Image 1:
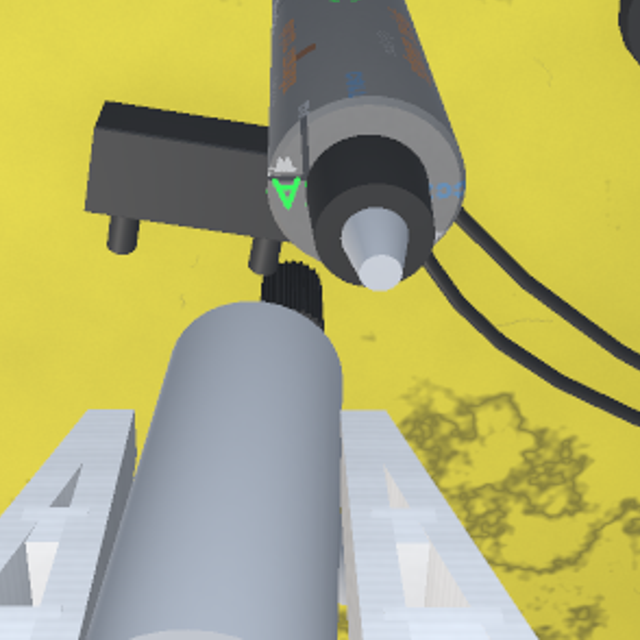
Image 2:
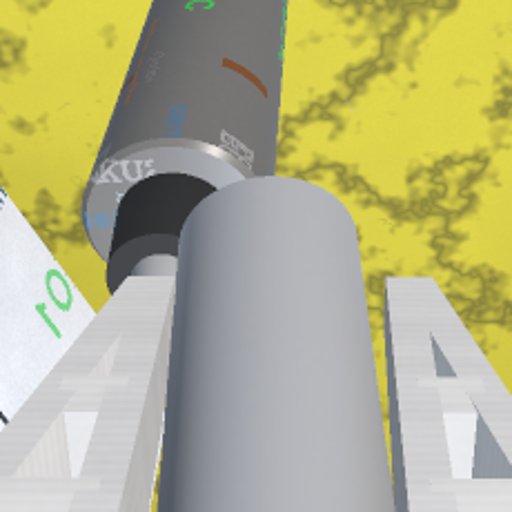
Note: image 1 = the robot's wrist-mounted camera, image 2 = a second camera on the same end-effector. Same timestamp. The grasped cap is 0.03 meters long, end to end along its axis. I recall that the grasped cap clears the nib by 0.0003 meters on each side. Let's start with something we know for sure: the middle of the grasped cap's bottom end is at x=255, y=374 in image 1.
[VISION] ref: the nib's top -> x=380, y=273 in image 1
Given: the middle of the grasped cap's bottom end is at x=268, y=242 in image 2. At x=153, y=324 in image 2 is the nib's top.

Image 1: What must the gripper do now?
Swing the grasped cap's back end 4 deg right and 4 deg to the far side, pivoting on its leading end. Shift the grasped cap 10.5 mm right and 8.7 mm to the near side. Then slide it straight on.
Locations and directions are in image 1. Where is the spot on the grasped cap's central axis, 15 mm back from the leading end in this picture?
x=233, y=514
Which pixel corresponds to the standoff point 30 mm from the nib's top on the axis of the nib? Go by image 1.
x=438, y=623
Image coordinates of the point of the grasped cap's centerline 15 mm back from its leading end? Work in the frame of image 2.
x=273, y=409
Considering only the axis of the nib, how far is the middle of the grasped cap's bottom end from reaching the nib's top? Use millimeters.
0.8 mm
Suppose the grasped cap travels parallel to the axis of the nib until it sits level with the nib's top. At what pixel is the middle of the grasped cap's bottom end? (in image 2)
x=269, y=235
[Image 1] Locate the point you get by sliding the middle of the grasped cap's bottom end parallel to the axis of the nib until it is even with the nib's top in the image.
x=256, y=367
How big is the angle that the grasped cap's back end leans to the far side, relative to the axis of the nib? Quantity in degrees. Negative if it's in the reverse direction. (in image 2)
3
